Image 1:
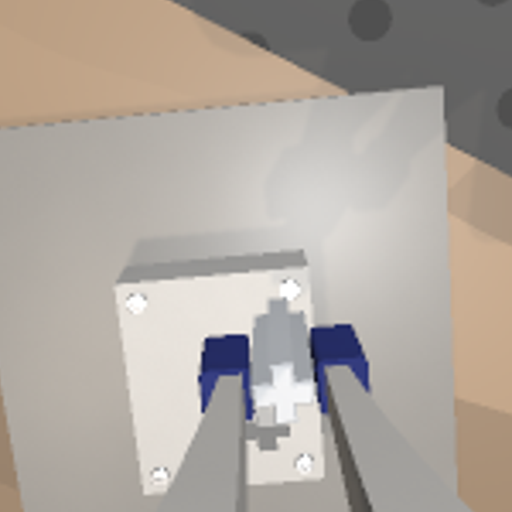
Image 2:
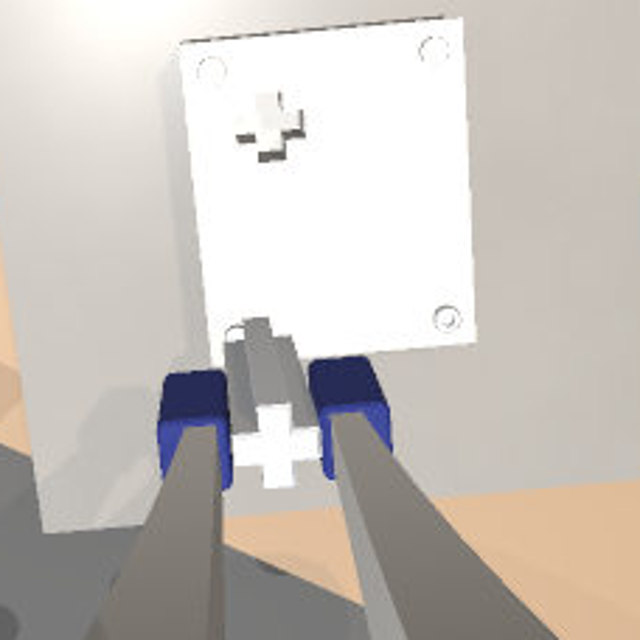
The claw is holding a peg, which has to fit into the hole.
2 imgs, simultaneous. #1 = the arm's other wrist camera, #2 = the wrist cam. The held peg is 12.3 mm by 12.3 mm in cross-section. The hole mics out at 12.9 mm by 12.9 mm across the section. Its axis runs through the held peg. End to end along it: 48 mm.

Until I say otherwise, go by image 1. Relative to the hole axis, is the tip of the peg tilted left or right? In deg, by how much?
right, 1°
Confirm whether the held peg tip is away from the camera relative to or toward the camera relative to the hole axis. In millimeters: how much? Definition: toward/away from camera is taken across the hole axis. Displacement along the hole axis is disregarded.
toward, 37.1 mm
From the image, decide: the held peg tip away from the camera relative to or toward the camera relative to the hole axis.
toward
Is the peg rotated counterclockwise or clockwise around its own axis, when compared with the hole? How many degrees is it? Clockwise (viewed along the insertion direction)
0°
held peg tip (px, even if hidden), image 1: [279, 321]
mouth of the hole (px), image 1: [266, 429]
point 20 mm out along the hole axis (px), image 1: [268, 462]
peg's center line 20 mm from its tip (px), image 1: [281, 348]
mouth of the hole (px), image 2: [270, 127]
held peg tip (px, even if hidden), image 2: [258, 349]
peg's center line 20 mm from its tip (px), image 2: [265, 384]
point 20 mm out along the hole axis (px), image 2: [275, 139]
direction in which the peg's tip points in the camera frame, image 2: [-0.04, -0.25, 0.97]
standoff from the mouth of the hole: 19.3 mm
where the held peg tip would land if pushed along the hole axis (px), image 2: [254, 320]
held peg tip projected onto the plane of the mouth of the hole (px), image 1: [276, 300]
